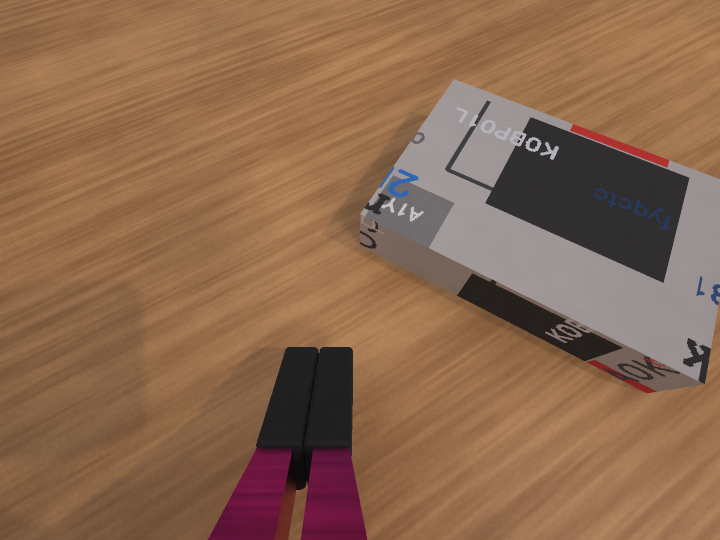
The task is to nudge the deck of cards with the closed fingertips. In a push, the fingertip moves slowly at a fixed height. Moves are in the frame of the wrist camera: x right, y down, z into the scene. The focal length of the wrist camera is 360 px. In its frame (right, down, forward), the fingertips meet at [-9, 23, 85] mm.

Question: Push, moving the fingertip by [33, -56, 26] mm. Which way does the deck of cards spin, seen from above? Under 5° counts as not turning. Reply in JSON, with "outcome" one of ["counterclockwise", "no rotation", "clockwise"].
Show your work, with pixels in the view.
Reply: The push goes from [320, 366] to [435, 162].
In the view, it goes mostly up.
The center of mass is at [539, 217]. Projected to the push's height, it's at [545, 210].
The push's line passes left of the center of mass.
Pushing up, left of the center of mass, turns it clockwise.
Answer: {"outcome": "clockwise"}
